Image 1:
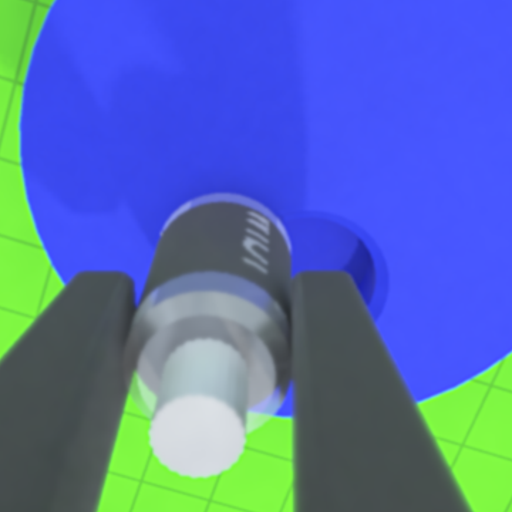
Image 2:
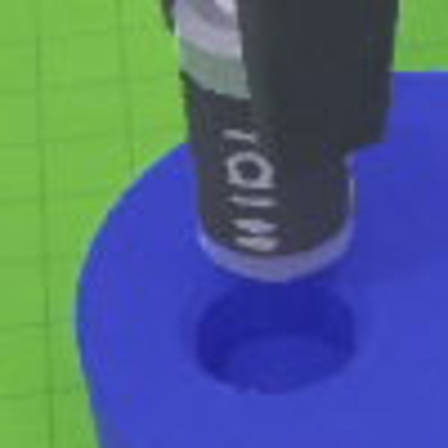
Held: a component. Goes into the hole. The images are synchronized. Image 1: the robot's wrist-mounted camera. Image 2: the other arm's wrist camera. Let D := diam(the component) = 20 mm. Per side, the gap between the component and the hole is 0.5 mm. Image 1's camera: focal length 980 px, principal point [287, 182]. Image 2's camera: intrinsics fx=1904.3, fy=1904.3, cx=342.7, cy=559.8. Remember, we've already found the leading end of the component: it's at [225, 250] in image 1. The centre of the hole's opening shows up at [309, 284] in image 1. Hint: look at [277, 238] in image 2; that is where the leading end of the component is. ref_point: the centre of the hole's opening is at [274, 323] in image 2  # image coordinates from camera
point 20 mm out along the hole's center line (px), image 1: [312, 349]
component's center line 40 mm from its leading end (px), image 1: [203, 392]
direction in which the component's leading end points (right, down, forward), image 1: [0.00, -0.33, 0.94]
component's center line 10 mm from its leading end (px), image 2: [272, 177]
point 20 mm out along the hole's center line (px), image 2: [262, 198]
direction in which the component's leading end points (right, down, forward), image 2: [0.03, 0.64, 0.77]
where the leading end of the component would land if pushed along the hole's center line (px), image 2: [278, 248]
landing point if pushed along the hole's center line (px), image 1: [225, 246]
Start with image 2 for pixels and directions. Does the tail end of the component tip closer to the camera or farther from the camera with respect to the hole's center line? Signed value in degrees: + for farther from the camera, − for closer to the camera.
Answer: 0
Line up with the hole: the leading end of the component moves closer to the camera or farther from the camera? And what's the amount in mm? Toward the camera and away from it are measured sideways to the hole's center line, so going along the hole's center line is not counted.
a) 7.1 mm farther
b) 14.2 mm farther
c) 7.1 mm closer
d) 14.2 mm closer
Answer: d
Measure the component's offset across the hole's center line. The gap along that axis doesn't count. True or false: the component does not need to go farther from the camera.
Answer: True
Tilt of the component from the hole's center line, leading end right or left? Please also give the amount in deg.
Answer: left, 1 deg
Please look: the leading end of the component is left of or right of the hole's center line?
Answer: right
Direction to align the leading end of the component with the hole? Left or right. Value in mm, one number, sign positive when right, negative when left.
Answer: -1.4
